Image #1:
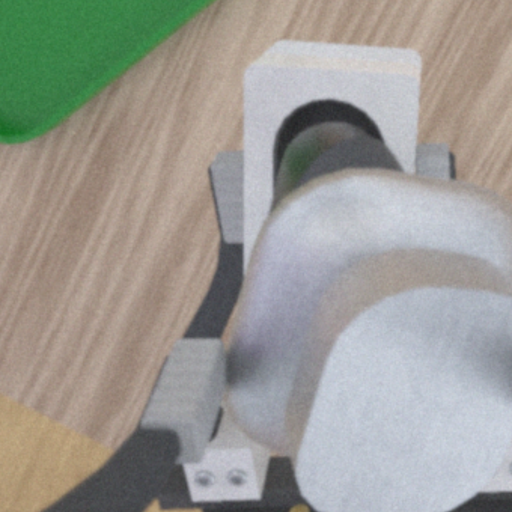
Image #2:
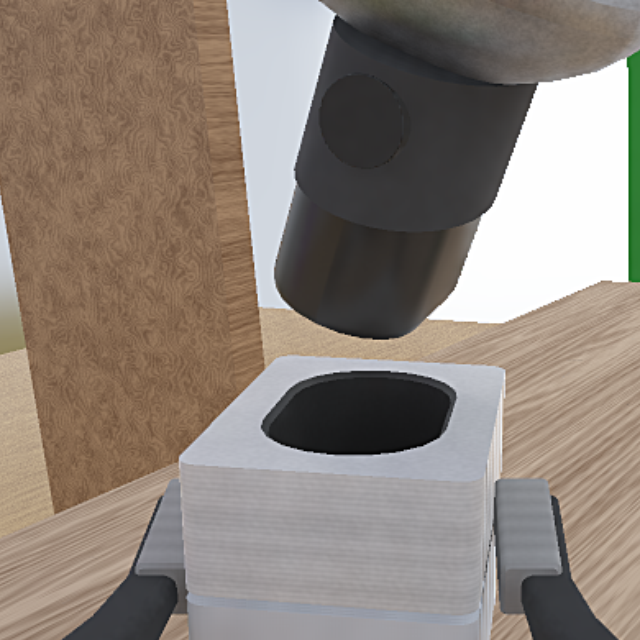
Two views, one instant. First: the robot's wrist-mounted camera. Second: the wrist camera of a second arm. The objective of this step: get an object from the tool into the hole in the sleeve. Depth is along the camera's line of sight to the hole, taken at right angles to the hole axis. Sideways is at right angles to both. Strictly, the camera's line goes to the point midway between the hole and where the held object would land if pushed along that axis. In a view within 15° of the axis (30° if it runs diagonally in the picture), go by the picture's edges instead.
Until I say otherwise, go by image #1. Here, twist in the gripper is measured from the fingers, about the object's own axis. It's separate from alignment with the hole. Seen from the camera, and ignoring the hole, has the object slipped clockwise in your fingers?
Yes
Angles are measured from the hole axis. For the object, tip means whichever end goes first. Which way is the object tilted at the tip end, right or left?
Left
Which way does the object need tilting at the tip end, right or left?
Right
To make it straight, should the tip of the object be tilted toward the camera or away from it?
The tip should be tilted 5° away from the camera.
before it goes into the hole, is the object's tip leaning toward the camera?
yes
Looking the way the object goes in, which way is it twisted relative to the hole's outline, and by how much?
Clockwise, 12°
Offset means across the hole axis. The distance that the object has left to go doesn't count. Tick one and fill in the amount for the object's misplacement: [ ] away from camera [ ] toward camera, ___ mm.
Toward camera, 2.1 mm
